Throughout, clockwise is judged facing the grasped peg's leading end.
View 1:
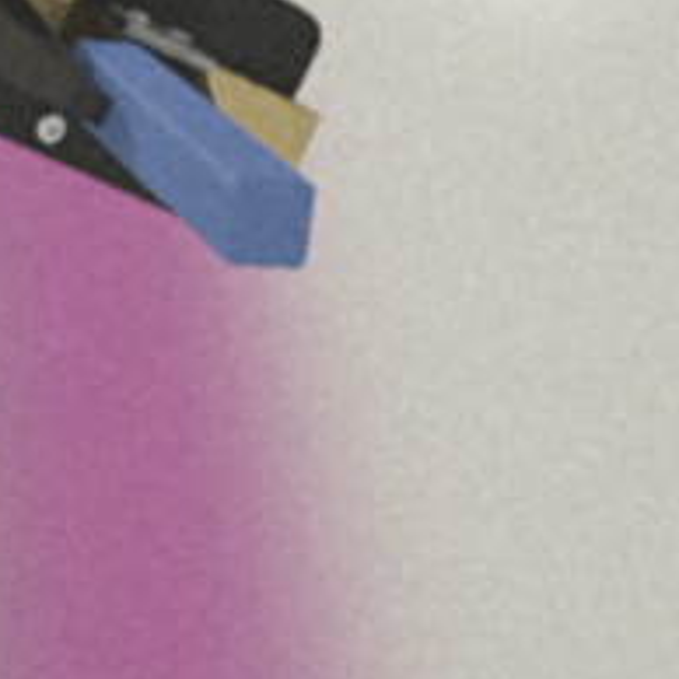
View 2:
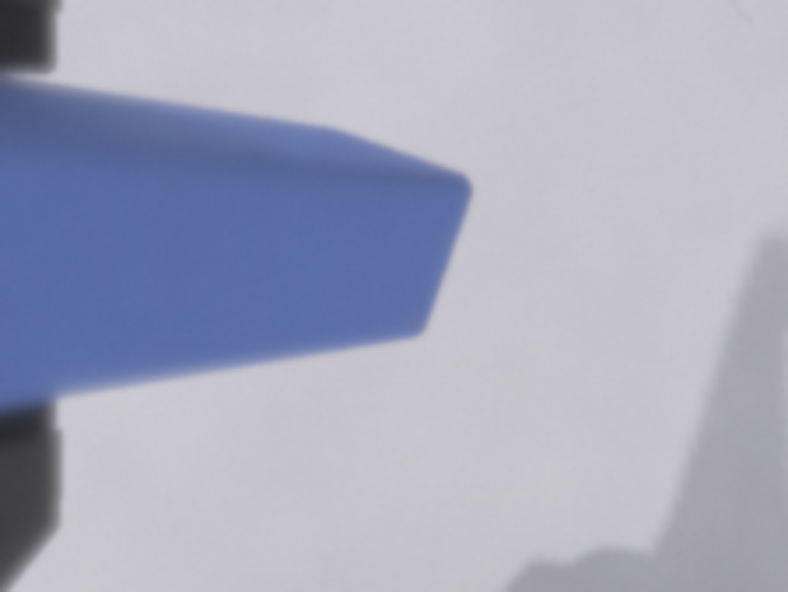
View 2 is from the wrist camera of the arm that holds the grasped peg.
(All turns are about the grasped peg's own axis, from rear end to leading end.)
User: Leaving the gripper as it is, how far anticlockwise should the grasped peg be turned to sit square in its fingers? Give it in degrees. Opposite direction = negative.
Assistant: -19.5

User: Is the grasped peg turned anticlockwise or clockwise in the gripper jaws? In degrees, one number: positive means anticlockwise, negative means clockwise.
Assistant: 19.5
